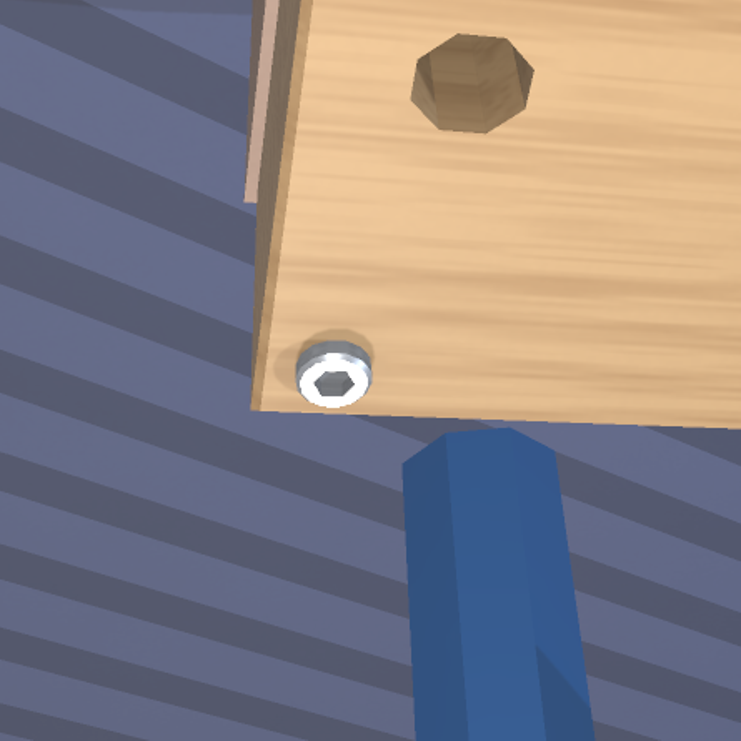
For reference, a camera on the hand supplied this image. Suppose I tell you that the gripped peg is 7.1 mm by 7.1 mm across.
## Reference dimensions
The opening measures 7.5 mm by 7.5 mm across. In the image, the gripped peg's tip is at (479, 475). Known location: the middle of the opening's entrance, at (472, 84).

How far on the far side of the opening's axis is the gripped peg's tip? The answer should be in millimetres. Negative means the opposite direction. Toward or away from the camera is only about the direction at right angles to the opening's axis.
-0.5
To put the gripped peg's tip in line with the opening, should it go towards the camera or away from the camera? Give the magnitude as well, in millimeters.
Away, 0.5 mm
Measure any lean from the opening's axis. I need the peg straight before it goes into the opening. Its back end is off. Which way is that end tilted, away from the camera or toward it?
Away from the camera.
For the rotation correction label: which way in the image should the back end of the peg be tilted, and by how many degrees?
Right, 2°
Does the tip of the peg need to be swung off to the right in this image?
No.
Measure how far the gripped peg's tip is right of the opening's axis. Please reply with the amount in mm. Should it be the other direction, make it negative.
-2.6
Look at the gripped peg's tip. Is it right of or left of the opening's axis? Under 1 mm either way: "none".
Left
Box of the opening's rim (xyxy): [411, 34, 532, 133]
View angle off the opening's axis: 36°
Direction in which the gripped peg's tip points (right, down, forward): [-0.11, -0.66, 0.74]
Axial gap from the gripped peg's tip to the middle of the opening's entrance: 31.9 mm
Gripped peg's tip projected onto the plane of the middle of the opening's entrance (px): (430, 83)
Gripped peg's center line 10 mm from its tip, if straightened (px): (502, 663)
